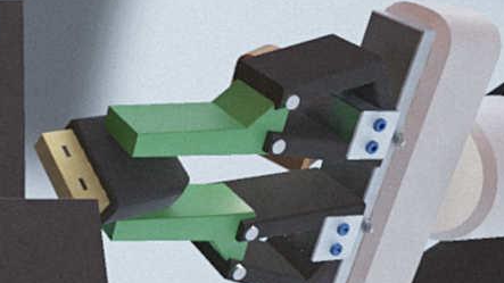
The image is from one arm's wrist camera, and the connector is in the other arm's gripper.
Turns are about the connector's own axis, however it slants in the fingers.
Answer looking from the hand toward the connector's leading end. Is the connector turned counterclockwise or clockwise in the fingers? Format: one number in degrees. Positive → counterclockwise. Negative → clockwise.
27.7
